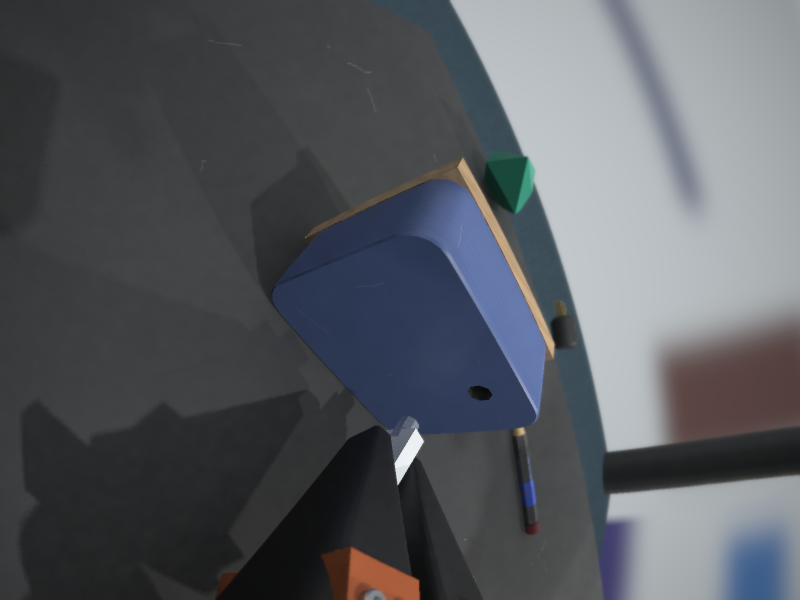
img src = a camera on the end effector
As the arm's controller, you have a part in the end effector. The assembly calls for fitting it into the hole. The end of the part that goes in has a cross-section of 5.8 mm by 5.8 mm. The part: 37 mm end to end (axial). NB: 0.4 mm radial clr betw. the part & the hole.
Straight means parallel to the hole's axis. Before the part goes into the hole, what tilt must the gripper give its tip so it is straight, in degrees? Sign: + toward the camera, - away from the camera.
+11°
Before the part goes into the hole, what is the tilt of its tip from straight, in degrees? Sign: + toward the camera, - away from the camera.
-11°
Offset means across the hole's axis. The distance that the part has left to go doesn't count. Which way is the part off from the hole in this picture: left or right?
left
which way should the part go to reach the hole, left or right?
right
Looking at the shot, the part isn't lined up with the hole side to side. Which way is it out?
Left
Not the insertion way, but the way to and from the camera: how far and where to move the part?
14.1 mm closer to the camera
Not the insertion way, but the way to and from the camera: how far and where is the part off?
14.1 mm too far from the camera
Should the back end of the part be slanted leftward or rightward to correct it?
It should be slanted rightward.
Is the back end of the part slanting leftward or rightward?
It slants leftward.
